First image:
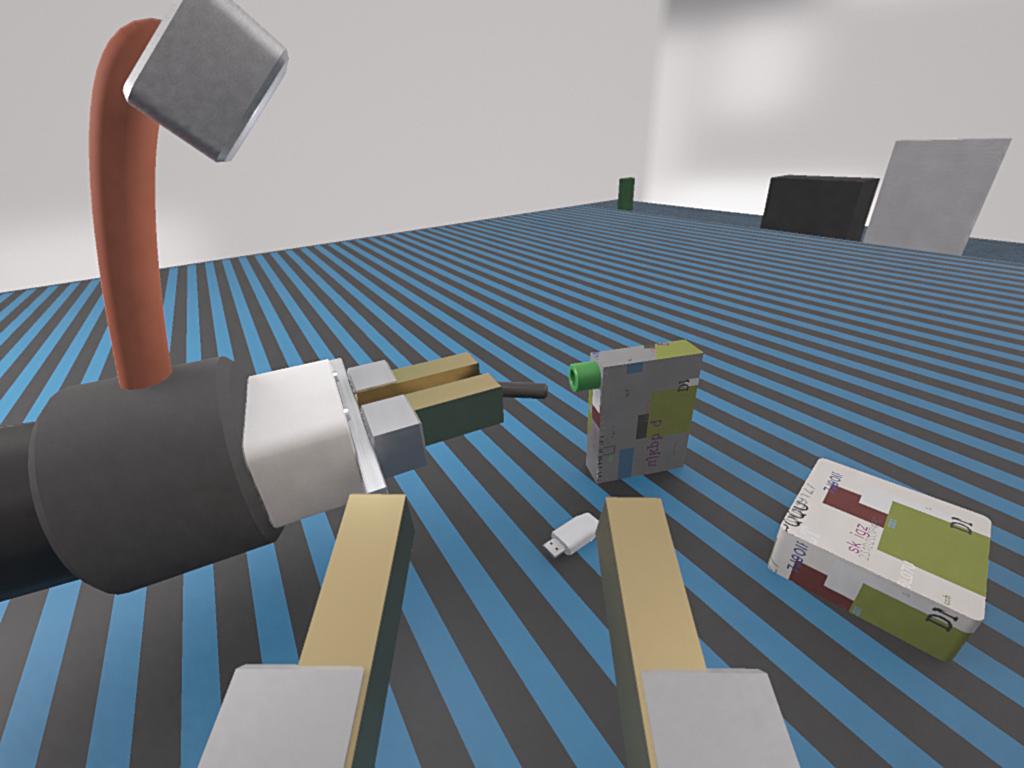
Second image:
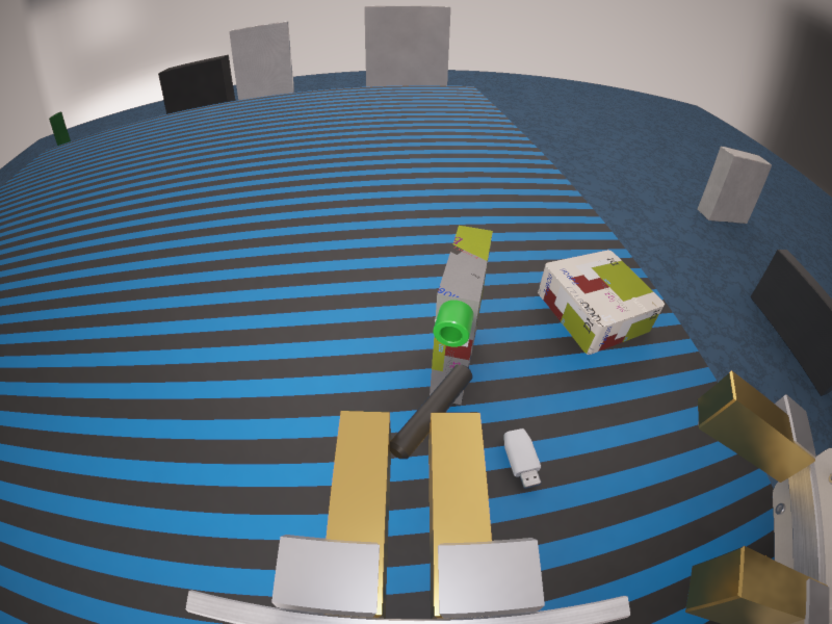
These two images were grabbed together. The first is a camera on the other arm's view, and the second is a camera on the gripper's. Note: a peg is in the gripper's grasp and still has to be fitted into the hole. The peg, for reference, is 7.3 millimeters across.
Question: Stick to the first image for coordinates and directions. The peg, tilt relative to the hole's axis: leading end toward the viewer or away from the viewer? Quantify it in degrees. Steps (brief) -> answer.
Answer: If it were straight, the peg would be seen about 76° from end-on
It's seen about 95° from end-on
Its tail end leans 95 - 76 = 19° away from the viewer, so its leading end points toward the viewer
=> toward, 19°
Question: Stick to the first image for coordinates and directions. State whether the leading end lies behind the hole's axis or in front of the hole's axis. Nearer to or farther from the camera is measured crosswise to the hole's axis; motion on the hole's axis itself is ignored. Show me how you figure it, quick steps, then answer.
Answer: The first image: leading end at [547, 391], hole at [572, 378]
The second image: leading end at [465, 370], hole at [450, 334]
Let g be the gap along the axis, d the offset away from the first image's camera, and s the offset downward in the first image
s ≈ 4.2 mm
In the first image it looks 11.9 mm out along the axis: 0.96 g + 0.29 d = 11.9
In the second image it looks 7.6 mm across the axis (right is positive): -0.81 d + 0.59 s = 7.6
Solving: g = 14.3 mm, d = -6.3 mm
=> in front
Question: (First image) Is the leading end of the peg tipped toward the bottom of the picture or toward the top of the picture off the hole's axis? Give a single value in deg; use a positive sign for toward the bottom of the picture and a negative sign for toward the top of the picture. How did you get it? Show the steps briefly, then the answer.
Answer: Leading end at [547, 391]
20 mm back along its center line: [503, 389]
If it were straight, that would be at [503, 397]
The difference has a component of 8.3 px toward the top of the picture
At about 2.23 px/mm, that's 8.3 / 2.23 = 3.7 mm
Its tail end leans asin(3.7 / 20) = 11° that way, so its leading end points toward the bottom of the picture
=> 11
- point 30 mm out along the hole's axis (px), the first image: [510, 387]
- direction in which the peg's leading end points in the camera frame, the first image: [0.98, 0.04, -0.17]
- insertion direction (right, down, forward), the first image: [0.98, -0.14, 0.16]
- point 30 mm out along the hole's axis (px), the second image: [433, 402]
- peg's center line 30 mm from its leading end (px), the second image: [412, 434]
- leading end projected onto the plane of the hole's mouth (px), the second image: [471, 339]
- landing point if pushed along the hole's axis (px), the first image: [578, 386]
